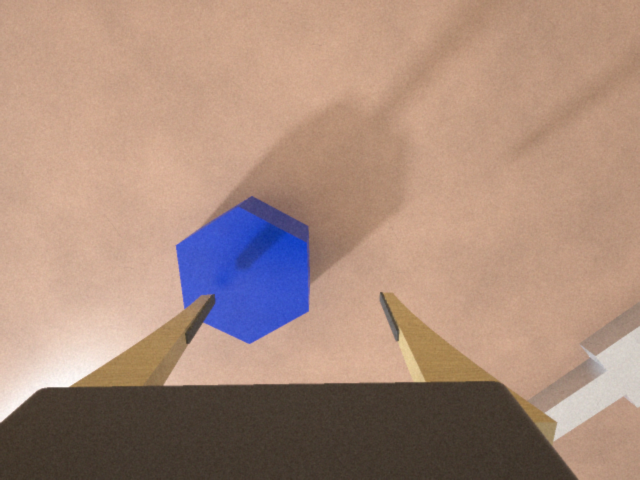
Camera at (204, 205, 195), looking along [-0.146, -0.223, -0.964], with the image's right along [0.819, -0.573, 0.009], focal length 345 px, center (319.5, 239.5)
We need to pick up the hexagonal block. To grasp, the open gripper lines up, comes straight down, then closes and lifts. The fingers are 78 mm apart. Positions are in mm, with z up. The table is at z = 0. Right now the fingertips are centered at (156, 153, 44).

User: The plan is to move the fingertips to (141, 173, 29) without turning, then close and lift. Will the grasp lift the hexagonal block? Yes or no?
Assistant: Yes

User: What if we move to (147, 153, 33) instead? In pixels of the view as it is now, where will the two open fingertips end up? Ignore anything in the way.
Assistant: (207, 299) and (360, 297)

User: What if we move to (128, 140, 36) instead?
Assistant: (193, 338) and (344, 335)

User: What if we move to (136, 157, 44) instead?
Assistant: (176, 312) and (339, 310)

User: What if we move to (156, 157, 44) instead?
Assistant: (208, 290) and (374, 288)

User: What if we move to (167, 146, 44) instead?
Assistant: (242, 296) and (406, 293)
